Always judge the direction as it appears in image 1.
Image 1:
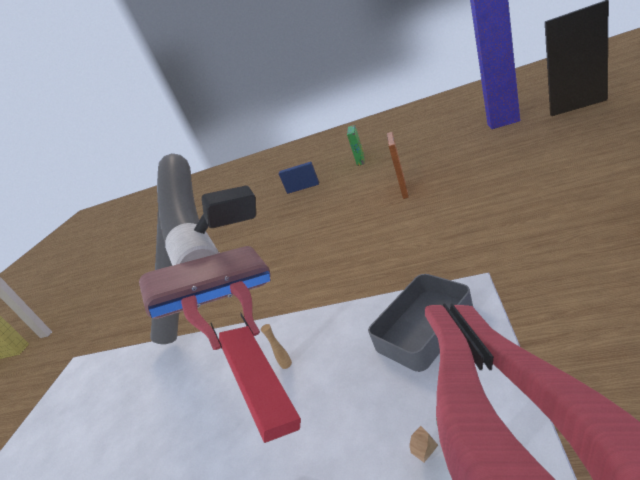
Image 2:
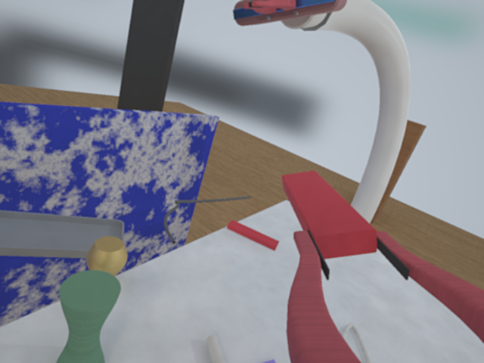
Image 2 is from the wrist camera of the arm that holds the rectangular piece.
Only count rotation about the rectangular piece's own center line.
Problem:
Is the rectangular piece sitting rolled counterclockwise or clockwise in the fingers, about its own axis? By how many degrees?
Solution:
clockwise, 8°
